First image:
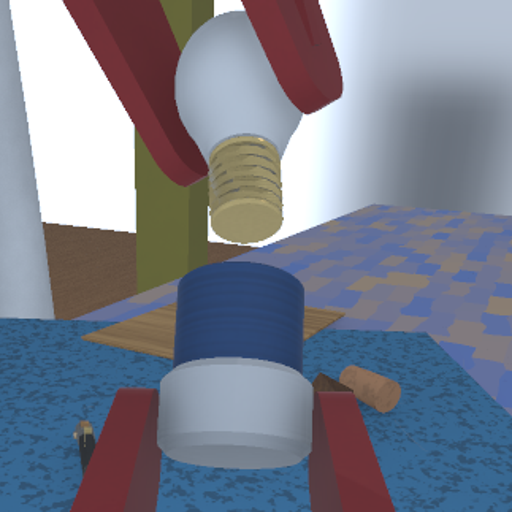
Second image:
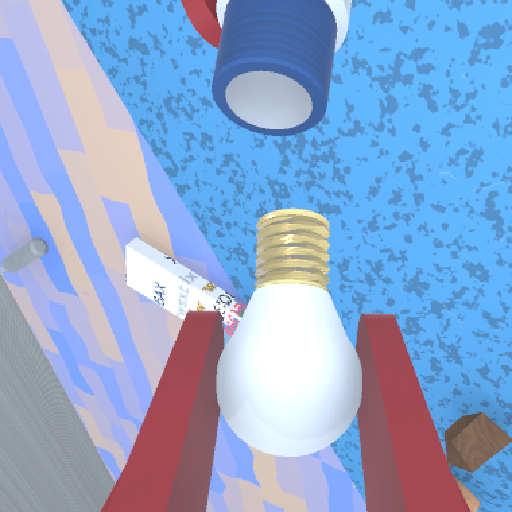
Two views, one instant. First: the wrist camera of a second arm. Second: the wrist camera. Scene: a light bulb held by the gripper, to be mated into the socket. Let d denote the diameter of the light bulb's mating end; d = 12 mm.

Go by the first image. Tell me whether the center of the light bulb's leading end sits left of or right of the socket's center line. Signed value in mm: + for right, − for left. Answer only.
0.4
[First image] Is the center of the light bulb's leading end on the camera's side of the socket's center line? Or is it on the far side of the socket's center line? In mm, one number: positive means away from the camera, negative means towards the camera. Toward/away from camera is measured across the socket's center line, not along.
9.9
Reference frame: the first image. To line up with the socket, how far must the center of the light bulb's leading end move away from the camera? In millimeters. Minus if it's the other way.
-9.9
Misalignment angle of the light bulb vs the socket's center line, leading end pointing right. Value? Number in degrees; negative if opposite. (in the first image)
4
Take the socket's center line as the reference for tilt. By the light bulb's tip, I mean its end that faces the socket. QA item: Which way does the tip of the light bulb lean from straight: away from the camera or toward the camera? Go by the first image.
The tip leans 5° toward the camera.
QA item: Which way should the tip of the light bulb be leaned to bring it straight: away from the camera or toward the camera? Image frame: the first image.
The tip should be leaned 5° away from the camera.
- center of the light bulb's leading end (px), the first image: [246, 224]
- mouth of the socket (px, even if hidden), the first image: [241, 289]
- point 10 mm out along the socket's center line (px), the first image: [244, 223]
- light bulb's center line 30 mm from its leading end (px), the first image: [240, 69]
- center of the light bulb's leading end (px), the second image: [293, 223]
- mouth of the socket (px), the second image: [268, 102]
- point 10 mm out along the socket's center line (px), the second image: [259, 162]
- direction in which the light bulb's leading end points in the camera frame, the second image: [0.03, -0.99, 0.17]
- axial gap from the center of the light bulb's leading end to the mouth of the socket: 15.4 mm
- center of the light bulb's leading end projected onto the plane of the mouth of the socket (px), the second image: [306, 137]
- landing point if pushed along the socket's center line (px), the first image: [242, 316]
